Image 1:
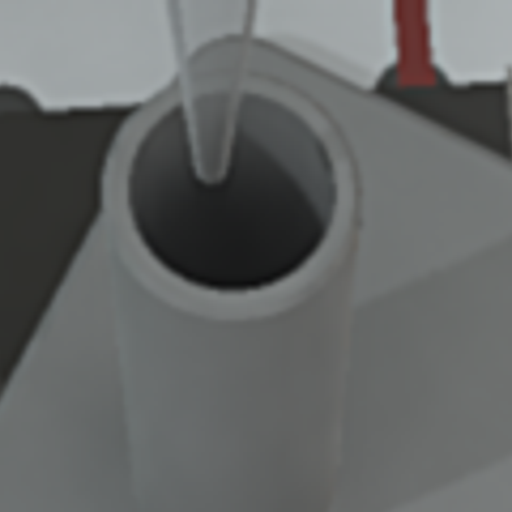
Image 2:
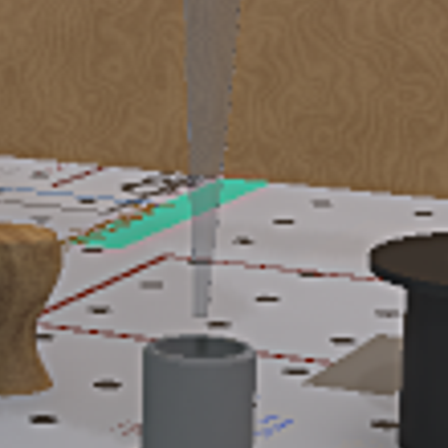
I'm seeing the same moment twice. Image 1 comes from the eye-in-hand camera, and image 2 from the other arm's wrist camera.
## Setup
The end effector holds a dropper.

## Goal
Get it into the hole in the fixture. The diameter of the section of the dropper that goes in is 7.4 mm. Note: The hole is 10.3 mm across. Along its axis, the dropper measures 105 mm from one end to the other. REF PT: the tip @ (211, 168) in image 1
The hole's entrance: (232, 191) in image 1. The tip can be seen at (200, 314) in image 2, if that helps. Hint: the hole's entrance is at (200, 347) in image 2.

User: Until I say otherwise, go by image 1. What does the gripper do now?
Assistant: It's lined up and straight, so slide it straight in.
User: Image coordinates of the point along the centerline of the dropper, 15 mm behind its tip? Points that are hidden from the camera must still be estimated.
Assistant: (211, 33)
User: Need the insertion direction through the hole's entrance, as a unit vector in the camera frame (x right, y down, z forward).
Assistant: [-0.04, 0.11, 0.99]
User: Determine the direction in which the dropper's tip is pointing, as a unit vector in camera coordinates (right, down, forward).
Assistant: [-0.05, 0.11, 0.99]
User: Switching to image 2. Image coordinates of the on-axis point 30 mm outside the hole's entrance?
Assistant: (208, 83)
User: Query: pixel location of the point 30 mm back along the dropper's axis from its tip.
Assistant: (210, 47)
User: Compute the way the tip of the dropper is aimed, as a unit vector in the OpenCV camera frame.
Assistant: [-0.01, 0.97, 0.24]
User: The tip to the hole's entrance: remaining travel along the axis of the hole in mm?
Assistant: 4.0 mm
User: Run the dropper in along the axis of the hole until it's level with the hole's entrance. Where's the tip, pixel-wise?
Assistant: (199, 349)
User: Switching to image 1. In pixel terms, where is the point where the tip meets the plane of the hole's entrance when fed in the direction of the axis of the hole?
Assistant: (212, 200)
